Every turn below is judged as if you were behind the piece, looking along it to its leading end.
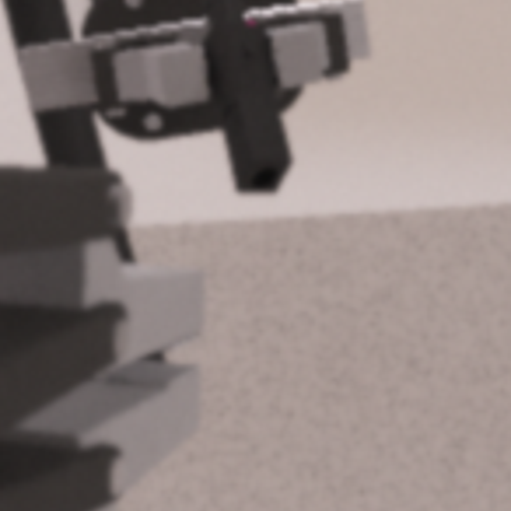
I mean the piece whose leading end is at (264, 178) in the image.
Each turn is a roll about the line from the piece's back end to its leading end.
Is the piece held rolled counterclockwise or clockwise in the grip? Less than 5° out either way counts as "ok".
Counterclockwise
